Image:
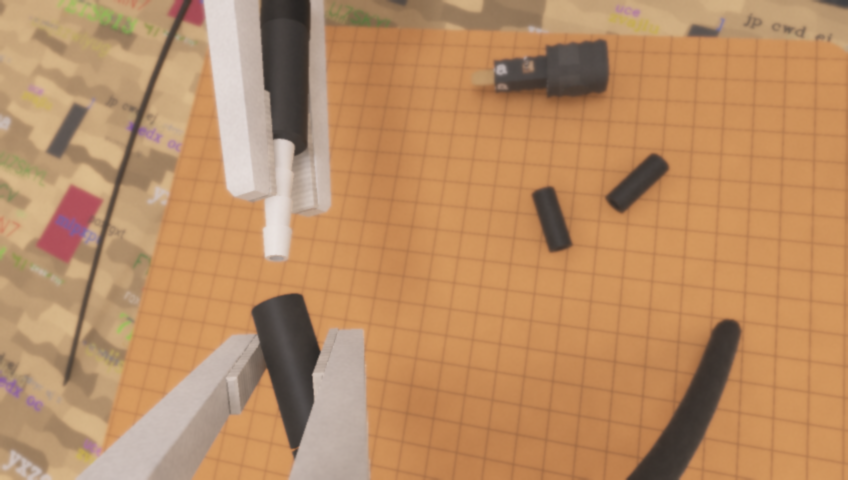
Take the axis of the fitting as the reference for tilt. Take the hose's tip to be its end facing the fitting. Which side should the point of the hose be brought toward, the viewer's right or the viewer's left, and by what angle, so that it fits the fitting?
The viewer's right, 17.8°
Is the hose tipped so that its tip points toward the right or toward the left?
Its tip points toward the left.
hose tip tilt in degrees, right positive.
-17.8
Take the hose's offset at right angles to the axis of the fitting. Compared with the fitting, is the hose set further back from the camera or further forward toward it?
Further back
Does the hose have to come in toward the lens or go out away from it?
in
